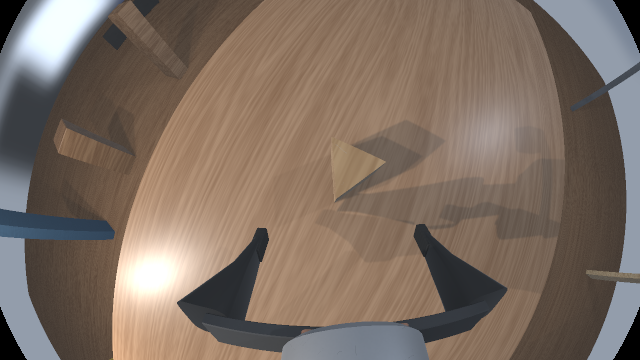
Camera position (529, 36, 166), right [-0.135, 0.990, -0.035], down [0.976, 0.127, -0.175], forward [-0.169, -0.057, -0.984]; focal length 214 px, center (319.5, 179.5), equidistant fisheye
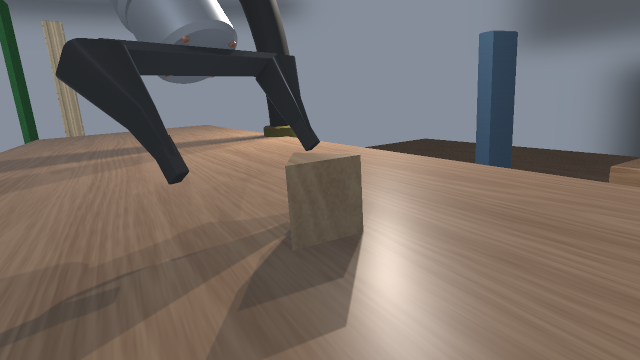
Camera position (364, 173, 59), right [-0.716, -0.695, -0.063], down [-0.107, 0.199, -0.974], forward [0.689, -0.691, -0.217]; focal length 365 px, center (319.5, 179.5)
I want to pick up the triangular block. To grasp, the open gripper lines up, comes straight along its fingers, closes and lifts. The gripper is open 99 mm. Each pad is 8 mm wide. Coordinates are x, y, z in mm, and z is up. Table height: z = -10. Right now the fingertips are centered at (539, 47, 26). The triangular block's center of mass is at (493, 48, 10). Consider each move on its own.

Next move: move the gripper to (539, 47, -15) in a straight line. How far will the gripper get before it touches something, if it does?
About 34 mm

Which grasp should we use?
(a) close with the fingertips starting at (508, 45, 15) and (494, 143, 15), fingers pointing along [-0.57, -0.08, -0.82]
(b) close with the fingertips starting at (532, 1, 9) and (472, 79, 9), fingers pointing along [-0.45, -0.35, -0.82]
(b)

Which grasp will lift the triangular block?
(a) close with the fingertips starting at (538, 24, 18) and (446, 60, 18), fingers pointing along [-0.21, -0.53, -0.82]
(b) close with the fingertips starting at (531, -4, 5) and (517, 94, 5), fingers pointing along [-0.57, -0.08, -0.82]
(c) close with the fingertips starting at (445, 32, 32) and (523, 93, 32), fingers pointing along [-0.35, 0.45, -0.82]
(a)
